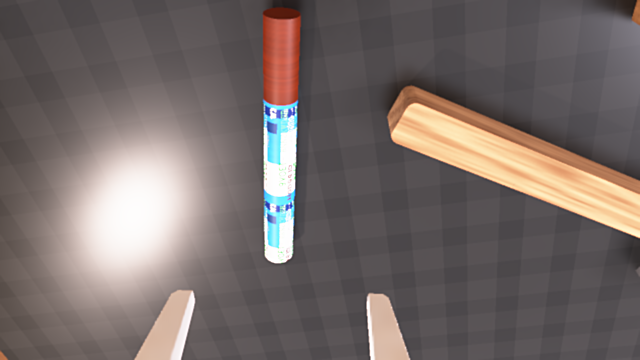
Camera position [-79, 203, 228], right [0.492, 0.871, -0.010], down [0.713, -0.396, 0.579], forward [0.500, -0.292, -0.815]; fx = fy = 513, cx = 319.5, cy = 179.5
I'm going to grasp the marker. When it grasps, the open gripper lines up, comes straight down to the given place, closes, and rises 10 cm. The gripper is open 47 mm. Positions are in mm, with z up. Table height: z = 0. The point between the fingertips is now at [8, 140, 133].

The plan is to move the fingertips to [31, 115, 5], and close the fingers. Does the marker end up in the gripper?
Yes.
